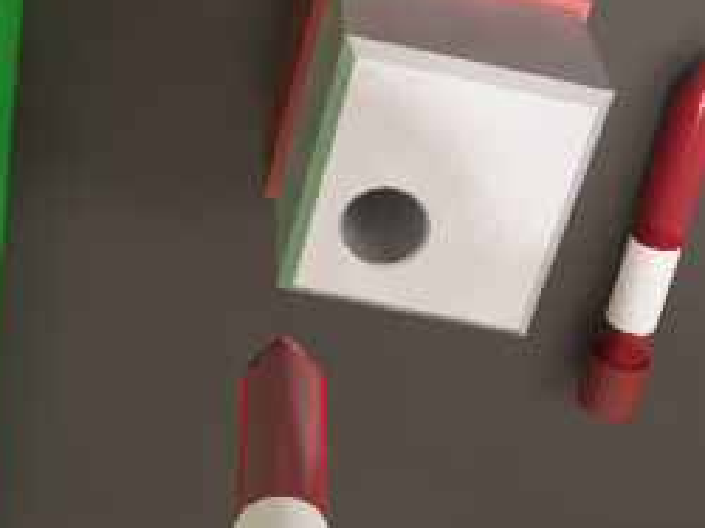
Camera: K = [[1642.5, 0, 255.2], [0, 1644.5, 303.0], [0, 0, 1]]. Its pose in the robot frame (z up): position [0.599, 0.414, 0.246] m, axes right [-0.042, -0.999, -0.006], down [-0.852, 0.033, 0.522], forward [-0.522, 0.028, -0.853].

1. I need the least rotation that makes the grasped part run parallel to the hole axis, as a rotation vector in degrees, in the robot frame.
[1, -2, 0]
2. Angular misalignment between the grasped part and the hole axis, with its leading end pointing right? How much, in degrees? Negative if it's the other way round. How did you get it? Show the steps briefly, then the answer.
Leading end at (283, 345)
30 mm back along its center line: (281, 515)
If it were straight, that would be at (286, 522)
The difference has a component of 4.4 px left
At about 10.89 px/mm, that's 4.4 / 10.89 = 0.4 mm
Its tail end leans asin(0.4 / 30) = 1° that way, so its leading end points right
So: 1
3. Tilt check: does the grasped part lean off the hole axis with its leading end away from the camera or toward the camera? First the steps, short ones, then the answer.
If it were straight, the grasped part would be seen about 33° from end-on
It's seen about 31° from end-on
Its tail end leans 33 - 31 = 2° toward the camera, so its leading end points away from the camera
So: Away
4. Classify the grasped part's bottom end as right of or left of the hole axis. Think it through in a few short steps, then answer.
Leading end at (283, 345), hole at (383, 228)
Gap along the axis ≈ 44.2 mm
Pushed straight in, it lands at (280, 160)
Its miss has a component of 97.4 px left
Scale that way ≈ 7.59 px/mm
Offset = 97.4 / 7.59 = 12.8 mm
So: Left
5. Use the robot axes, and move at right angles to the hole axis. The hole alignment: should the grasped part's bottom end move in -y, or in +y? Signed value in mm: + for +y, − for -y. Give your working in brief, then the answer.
Move right ≈ 12.8 mm, along [0.05, -1.00, 0.00]
Move away from the camera ≈ 11.3 mm, along [-1.00, -0.05, 0.00]
y: 12.8 × -1.0 + 11.3 × -0.05 = -13.4 mm
So: -13.4
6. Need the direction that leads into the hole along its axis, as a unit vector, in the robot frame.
[0.00, 0.00, -1.00]
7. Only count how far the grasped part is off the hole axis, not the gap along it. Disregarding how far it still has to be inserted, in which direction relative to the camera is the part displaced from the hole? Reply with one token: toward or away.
toward
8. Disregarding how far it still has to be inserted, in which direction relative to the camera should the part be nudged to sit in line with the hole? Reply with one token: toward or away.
away
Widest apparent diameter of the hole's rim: 87 px
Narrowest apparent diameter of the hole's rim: 76 px
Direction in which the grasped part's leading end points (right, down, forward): [0.02, -0.50, 0.87]
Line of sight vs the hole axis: 29°
